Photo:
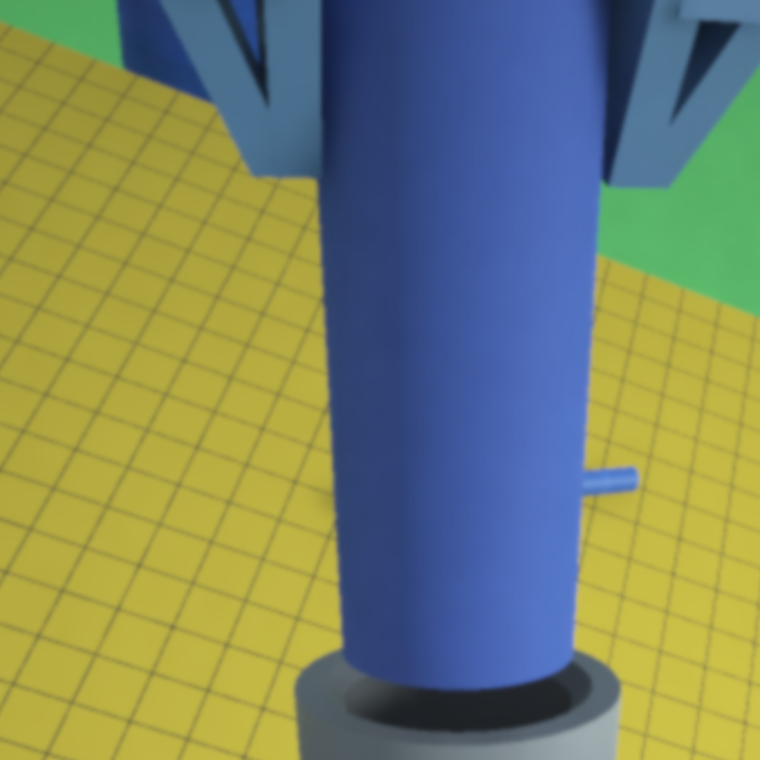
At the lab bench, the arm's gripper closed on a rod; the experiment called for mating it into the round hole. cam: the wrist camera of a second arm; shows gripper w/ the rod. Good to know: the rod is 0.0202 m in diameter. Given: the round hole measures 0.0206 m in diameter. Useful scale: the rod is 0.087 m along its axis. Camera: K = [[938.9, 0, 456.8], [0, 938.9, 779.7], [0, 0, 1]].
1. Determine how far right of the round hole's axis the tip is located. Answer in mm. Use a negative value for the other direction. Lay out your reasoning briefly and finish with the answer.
Tip at (457, 648), round hole at (457, 679)
Gap along the axis ≈ 2.9 mm
Pushed straight in, it lands at (457, 679)
Its miss has a component of 0.0 px right
Scale that way ≈ 11.21 px/mm
Offset = 0.0 / 11.21 = 0.0 mm
Answer: 0.0

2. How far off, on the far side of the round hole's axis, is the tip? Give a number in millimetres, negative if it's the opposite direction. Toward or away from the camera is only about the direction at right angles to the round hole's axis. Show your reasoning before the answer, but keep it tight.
Tip at (457, 648), round hole at (457, 679)
Gap along the axis ≈ 2.9 mm
Pushed straight in, it lands at (457, 679)
Its miss has a component of 0.0 px farther from the camera
Scale that way ≈ 3.88 px/mm
Offset = 0.0 / 3.88 = 0.0 mm
Answer: 0.0
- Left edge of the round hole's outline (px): (342, 679)
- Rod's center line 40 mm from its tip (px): (459, 93)
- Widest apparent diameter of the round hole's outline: 231 px
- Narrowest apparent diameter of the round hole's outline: 80 px
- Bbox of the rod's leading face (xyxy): [342, 616, 573, 688]
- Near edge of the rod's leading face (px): (457, 689)
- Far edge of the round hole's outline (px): (457, 643)
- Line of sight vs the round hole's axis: 70°
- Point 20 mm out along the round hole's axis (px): (458, 443)
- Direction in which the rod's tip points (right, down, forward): [0.00, 0.90, 0.44]
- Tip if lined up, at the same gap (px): (457, 648)
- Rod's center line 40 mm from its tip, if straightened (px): (459, 93)
